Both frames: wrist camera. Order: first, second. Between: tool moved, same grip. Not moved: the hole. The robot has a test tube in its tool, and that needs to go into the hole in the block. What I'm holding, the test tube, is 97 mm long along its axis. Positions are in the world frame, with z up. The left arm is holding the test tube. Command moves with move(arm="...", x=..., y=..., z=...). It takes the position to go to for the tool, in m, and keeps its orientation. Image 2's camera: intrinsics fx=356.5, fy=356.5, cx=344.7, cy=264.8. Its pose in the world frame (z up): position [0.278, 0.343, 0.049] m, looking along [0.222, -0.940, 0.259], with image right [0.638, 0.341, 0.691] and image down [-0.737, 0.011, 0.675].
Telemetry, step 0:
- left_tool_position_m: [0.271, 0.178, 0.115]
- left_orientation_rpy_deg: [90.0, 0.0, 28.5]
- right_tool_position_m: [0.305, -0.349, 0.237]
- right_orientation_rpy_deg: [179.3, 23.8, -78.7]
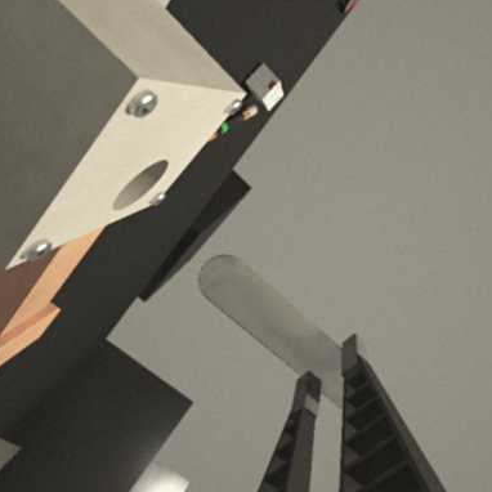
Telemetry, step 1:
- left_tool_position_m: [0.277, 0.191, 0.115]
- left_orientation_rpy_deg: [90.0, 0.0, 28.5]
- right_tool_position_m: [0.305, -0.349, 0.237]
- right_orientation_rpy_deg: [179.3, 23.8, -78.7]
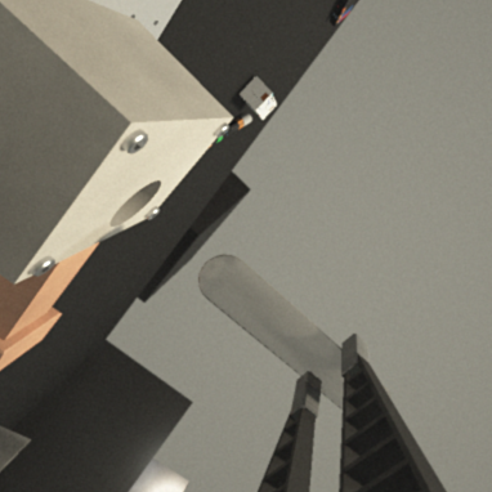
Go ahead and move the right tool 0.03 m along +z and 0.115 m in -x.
move(arm="right", x=0.190, y=-0.349, z=0.267)
